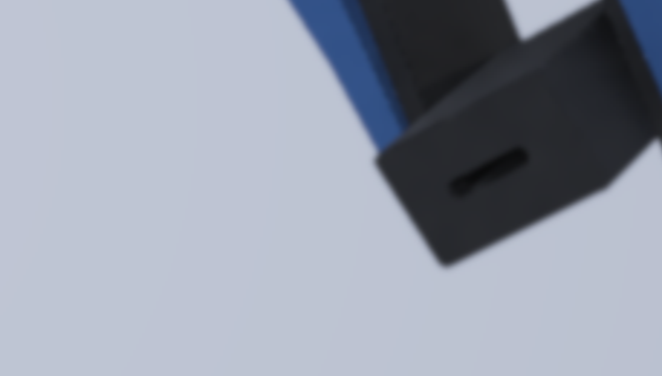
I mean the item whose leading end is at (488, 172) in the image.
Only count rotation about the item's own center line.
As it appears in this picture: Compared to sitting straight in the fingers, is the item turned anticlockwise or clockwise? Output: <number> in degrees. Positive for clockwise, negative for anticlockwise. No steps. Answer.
-12
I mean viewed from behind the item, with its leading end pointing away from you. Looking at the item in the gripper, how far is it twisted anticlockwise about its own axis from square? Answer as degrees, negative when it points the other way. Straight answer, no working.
-12
